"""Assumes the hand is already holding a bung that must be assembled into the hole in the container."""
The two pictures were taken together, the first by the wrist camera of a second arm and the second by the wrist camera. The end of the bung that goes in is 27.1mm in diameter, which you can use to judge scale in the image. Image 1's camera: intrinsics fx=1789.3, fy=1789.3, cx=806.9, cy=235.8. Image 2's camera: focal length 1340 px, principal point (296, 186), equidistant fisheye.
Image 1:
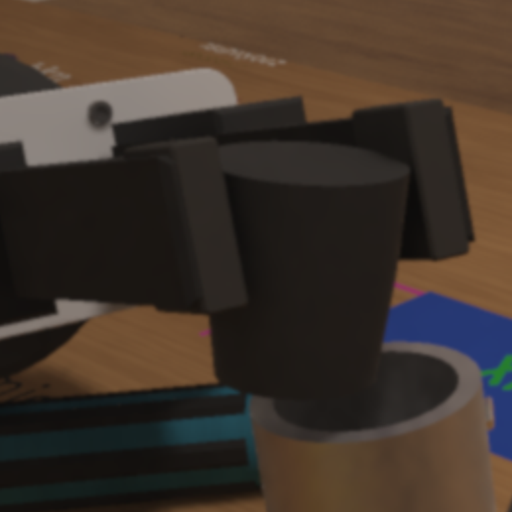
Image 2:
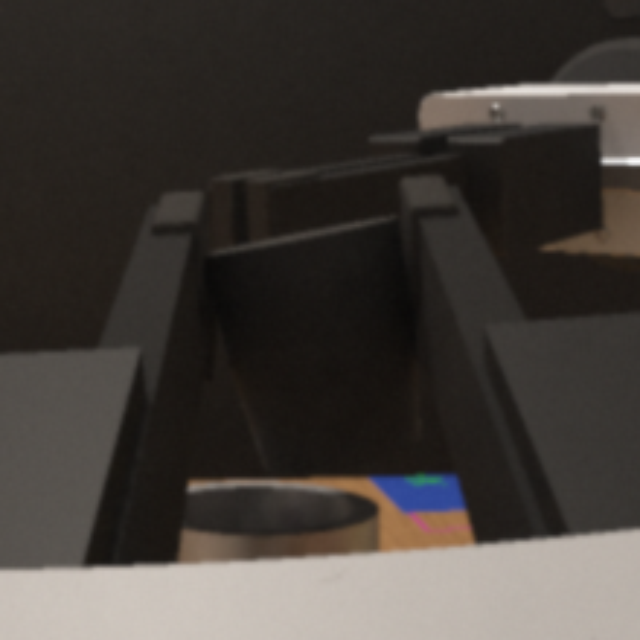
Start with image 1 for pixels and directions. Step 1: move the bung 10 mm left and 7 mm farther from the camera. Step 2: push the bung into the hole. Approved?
Not yet. That move goes the wrong way. Swing the bung's tail end 11° left and 5° closer to the camera, pivoting on its lower end. Move the bung 10 mm right and 7 mm farther from the camera. Then push it straight in.
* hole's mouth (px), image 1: (366, 389)
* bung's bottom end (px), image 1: (295, 373)
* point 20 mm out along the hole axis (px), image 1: (350, 269)
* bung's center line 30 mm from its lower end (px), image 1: (306, 175)
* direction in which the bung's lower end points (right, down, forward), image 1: [-0.12, 0.97, 0.23]
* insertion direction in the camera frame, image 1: [0.03, 0.93, 0.36]
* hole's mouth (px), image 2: (258, 506)
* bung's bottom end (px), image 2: (342, 451)
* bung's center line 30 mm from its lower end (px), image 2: (302, 249)
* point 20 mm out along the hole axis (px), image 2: (259, 369)
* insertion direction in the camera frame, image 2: [-0.01, 1.00, -0.01]
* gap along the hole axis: 8 mm
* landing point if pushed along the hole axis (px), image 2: (341, 503)
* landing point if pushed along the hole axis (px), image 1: (303, 420)
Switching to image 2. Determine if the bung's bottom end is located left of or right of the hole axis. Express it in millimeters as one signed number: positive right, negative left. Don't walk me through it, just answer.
12
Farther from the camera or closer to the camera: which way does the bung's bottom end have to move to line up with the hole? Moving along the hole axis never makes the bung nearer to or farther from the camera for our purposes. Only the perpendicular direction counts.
closer
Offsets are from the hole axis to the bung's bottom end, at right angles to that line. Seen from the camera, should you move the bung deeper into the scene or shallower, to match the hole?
Shallower
